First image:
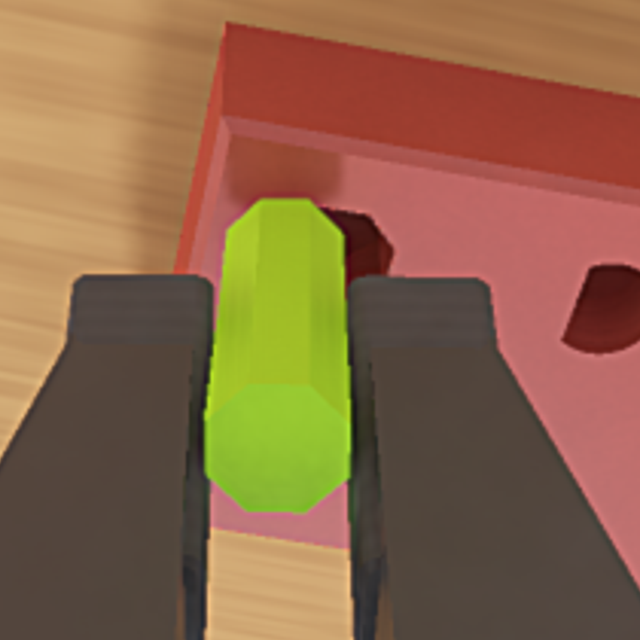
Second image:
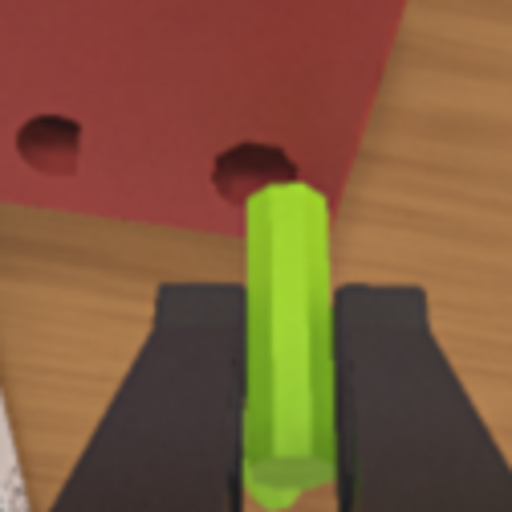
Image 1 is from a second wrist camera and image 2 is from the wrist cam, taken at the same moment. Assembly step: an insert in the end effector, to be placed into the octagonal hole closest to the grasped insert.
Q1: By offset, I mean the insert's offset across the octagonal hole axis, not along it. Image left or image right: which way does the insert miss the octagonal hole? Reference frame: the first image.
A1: Image left
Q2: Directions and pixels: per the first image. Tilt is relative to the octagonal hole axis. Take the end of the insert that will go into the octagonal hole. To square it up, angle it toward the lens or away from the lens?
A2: Toward the lens
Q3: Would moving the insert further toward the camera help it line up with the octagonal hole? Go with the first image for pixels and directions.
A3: No
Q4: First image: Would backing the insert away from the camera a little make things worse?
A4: No
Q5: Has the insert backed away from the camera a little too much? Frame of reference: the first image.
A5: No
